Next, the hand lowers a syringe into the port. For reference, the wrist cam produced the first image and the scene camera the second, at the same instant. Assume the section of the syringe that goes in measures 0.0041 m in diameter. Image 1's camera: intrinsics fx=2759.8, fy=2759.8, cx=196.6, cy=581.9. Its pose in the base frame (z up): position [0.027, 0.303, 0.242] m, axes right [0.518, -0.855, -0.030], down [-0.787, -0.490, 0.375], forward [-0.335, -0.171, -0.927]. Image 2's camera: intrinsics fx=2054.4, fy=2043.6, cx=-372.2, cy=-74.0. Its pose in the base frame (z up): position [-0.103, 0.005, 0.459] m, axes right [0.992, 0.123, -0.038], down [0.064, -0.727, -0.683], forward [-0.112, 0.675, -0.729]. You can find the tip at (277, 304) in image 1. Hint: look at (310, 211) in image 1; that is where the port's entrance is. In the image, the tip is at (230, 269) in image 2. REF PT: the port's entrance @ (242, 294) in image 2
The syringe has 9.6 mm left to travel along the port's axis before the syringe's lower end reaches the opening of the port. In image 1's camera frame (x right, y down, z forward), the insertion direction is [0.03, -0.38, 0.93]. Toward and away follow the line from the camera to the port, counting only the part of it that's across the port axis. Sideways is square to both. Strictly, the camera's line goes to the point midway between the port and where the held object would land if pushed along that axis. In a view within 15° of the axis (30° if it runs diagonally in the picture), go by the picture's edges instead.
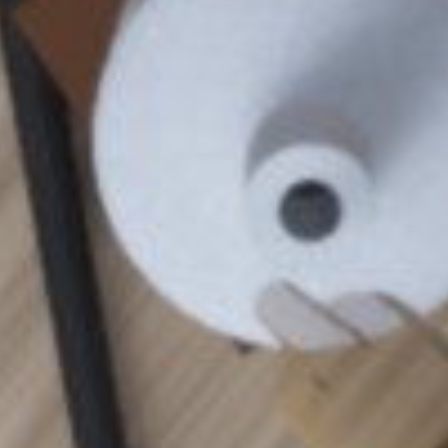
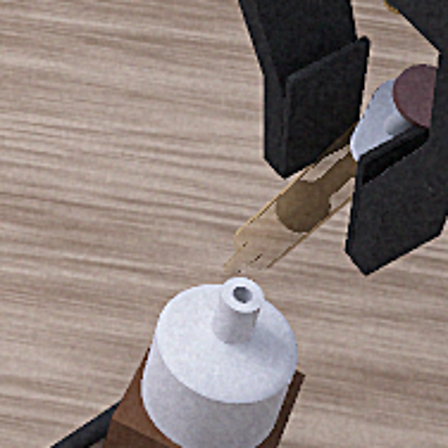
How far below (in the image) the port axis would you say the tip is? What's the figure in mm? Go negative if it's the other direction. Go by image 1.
+3.8
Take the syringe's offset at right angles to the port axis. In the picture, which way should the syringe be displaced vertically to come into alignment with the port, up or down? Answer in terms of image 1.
Up
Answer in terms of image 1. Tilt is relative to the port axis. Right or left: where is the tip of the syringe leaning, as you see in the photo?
left
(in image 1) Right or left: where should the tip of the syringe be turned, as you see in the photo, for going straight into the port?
right
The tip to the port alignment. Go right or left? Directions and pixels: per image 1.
Right
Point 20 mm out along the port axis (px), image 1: (312, 292)
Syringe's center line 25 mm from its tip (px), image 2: (271, 233)
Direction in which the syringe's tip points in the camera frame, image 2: [-0.09, 0.46, 0.88]
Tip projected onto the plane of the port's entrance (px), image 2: (222, 293)
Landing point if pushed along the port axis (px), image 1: (278, 264)
